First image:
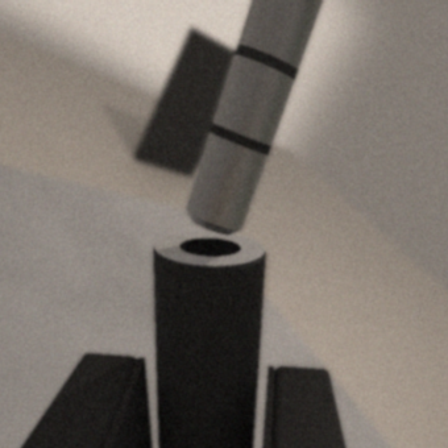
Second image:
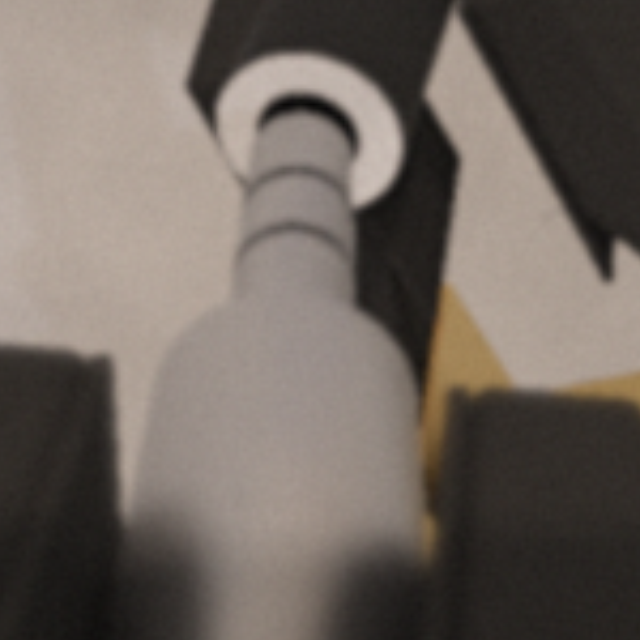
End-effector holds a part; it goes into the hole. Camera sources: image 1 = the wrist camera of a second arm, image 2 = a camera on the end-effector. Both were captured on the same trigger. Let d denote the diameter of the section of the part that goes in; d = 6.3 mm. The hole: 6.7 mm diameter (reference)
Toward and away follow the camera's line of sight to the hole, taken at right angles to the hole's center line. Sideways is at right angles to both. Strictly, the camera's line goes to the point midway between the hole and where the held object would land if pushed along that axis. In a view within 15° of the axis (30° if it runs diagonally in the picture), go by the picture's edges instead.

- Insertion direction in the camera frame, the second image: [0.16, -0.61, 0.78]
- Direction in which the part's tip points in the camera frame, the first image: [-0.36, 0.89, 0.29]
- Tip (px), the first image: [211, 226]
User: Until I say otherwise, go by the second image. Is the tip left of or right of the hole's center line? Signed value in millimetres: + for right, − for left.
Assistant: 0.1
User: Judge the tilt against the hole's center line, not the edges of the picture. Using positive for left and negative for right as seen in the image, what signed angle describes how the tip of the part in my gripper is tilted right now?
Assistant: 7°
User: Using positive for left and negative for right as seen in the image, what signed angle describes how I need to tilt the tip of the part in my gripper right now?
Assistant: -7°
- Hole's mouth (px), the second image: [308, 135]
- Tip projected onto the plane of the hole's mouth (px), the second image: [309, 135]
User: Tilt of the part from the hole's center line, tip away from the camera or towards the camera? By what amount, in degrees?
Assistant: Away, 16 deg
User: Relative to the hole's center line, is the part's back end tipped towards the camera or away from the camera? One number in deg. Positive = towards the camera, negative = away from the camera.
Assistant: 16
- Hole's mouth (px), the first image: [210, 247]
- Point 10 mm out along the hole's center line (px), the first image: [212, 151]
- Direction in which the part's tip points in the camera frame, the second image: [-0.06, -0.44, 0.90]
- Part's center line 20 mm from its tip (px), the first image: [277, 31]
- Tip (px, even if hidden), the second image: [301, 156]
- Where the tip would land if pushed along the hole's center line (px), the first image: [211, 247]
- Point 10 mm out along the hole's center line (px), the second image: [268, 231]
